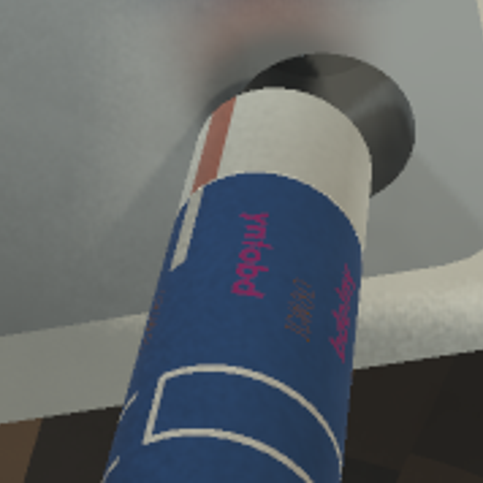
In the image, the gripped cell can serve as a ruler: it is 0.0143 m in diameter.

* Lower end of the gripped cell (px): (283, 162)
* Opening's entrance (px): (321, 132)
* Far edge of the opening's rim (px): (324, 208)
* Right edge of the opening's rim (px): (415, 130)
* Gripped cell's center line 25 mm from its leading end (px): (239, 395)
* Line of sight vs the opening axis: 37 degrees
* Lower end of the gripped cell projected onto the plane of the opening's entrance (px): (282, 131)
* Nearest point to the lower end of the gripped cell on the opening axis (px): (323, 163)
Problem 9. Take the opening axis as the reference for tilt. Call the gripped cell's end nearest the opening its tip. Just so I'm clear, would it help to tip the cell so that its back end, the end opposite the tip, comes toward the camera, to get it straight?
No
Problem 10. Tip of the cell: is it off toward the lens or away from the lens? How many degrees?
Away from the lens, 2°
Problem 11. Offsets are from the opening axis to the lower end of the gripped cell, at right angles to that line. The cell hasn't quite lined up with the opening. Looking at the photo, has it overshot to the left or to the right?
It has overshot to the left.
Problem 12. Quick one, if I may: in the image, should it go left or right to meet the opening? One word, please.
right
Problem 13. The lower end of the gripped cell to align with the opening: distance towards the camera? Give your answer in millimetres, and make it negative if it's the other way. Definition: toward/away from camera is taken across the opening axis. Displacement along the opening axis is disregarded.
-0.2
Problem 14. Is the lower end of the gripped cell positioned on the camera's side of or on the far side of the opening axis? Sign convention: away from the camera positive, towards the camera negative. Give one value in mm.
-0.2
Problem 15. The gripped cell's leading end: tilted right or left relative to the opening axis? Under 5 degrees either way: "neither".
Right
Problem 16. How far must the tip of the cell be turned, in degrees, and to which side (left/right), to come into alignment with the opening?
7 degrees, left
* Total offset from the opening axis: 3.2 mm
